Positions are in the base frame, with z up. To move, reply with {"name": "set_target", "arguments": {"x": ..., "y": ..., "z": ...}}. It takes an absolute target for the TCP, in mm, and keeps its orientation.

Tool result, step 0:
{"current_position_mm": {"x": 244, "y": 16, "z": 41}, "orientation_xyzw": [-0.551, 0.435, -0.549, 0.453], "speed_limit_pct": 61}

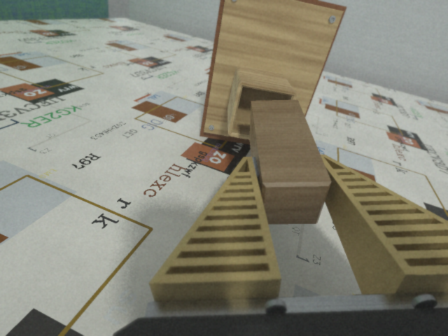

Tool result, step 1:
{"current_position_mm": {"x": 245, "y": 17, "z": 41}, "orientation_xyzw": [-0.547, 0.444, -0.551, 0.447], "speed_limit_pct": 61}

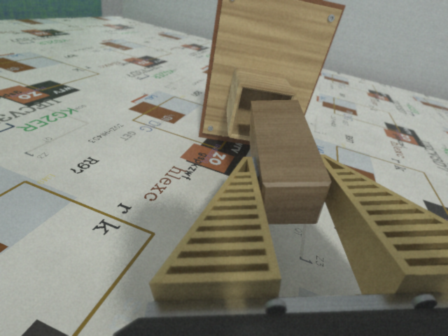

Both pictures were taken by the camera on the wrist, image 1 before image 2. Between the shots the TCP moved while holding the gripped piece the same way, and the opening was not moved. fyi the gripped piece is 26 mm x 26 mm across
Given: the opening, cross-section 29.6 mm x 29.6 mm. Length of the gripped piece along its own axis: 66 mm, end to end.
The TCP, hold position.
{"name": "set_target", "arguments": {"x": 245, "y": 17, "z": 41}}
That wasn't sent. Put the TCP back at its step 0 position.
{"name": "set_target", "arguments": {"x": 244, "y": 16, "z": 41}}
